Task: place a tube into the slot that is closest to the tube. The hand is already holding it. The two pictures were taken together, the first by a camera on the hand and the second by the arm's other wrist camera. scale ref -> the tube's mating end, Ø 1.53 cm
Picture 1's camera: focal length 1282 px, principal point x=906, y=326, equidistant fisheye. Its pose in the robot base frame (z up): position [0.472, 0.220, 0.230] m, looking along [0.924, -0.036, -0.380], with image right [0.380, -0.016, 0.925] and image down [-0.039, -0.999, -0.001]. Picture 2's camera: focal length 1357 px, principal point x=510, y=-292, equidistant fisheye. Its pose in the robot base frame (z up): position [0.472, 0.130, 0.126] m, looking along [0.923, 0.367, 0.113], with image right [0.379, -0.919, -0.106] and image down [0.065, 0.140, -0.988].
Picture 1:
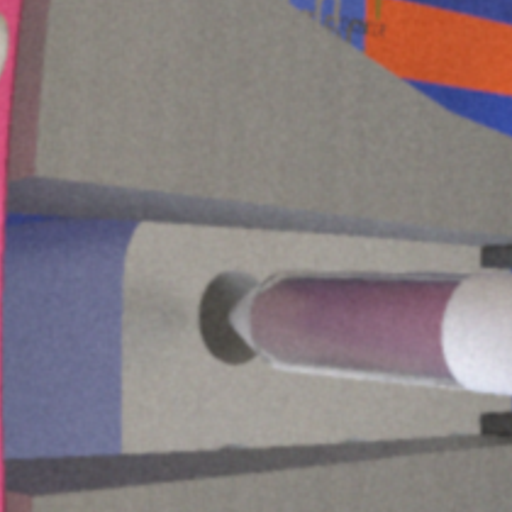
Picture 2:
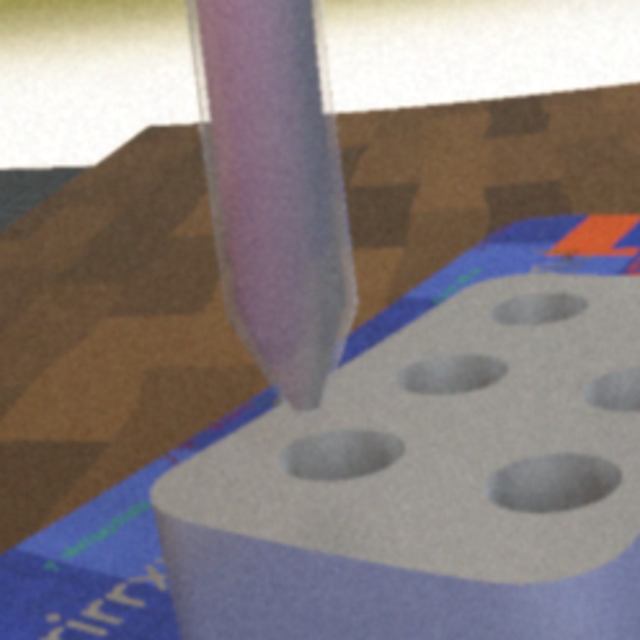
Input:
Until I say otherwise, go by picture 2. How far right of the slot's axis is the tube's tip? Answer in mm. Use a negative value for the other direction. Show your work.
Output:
Leading end at x=307, y=411, slot at x=341, y=454
Gap along the axis ≈ 8.3 mm
Pushed straight in, it lands at x=316, y=472
Its miss has a component of 26.9 px left
Scale that way ≈ 8.2 px/mm
Offset = 26.9 / 8.2 = 3.3 mm
So: -3.3
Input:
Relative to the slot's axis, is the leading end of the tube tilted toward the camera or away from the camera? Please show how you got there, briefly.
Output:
Leading end at x=307, y=411
30 mm back along its center line: x=274, y=178
If it were straight, that would be at x=273, y=174
The difference has a component of 3.5 px toward the camera
At about 1.81 px/mm, that's 3.5 / 1.81 = 1.9 mm
Its back end leans asin(1.9 / 30) = 4° that way, so its leading end points away from the camera
So: Away
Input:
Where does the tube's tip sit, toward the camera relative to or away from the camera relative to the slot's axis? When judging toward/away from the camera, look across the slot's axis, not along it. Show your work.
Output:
Picture 2: leading end at x=307, y=411, slot at x=341, y=454
Picture 1: leading end at x=238, y=316, slot at x=235, y=317
Let g be the gap along the axis, d the offset away from picture 2's camera, and s the offset to the right in picture 2
s ≈ -3.3 mm
In picture 2 it looks 5.7 mm out along the axis: 0.91 g + 0.41 d = 5.7
In picture 1 it looks -0.1 mm across the axis (down is positive): -0.57 d + 0.82 s = -0.1
Solving: g = 8.3 mm, d = -4.6 mm
So: Toward
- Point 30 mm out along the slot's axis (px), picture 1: x=353, y=316
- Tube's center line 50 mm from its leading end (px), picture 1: x=451, y=330
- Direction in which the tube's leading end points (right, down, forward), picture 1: [-0.90, -0.04, 0.43]
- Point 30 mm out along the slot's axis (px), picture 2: x=308, y=229
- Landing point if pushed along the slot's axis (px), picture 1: x=208, y=317
